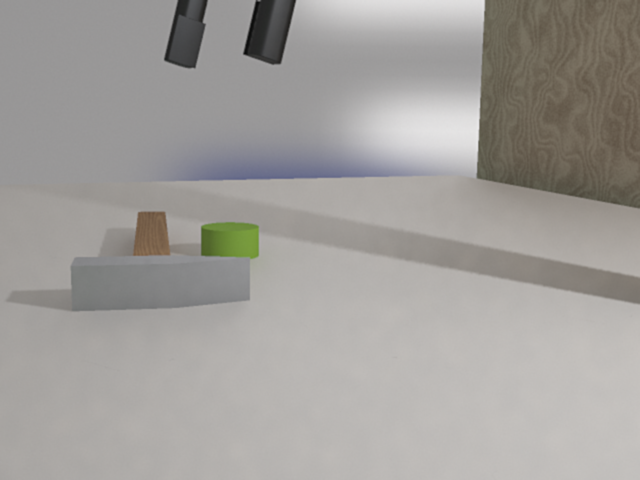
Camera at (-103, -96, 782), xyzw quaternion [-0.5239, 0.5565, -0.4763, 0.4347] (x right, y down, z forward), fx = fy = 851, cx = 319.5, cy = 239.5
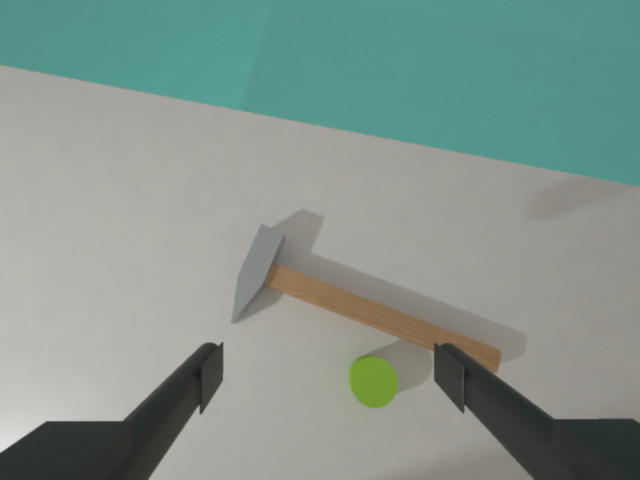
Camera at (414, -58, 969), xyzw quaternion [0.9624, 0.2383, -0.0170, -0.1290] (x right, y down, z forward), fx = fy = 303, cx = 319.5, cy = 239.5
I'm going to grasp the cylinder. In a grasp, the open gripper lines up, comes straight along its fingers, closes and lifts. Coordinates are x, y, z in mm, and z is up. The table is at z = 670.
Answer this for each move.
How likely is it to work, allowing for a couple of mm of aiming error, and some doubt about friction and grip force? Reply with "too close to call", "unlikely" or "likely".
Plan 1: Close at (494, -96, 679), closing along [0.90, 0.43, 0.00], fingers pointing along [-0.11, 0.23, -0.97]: too close to call
